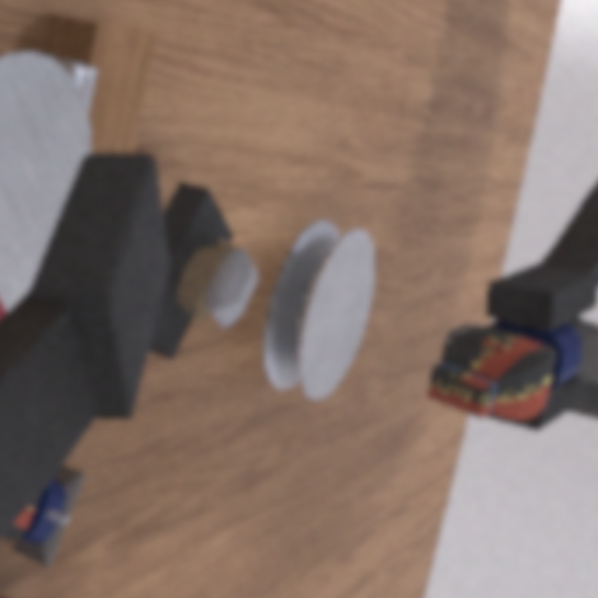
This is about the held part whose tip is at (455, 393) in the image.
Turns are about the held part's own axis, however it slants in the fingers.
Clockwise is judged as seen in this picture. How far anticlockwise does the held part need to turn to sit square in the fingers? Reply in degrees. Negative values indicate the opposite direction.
6.6

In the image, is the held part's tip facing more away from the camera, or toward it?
Toward

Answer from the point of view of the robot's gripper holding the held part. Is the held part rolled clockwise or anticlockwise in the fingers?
Anticlockwise

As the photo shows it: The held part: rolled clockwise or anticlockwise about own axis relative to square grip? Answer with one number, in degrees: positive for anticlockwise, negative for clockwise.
-6.6
